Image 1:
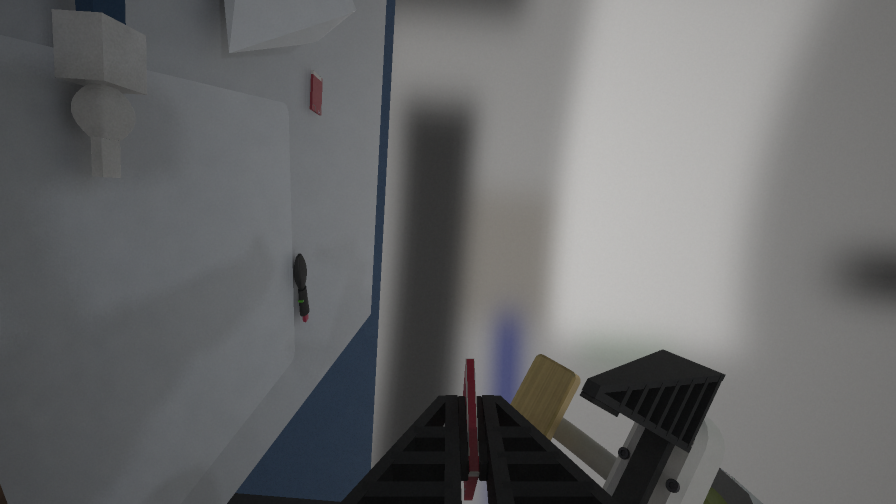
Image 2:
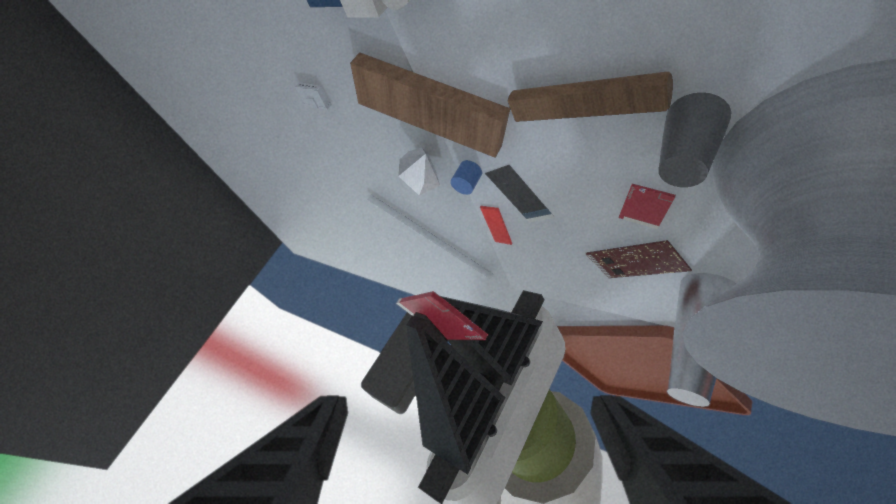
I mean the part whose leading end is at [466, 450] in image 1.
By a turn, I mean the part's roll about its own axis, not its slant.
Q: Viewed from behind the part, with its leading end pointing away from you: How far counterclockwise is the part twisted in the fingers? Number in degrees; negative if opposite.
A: 0
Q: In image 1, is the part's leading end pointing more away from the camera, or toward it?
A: away
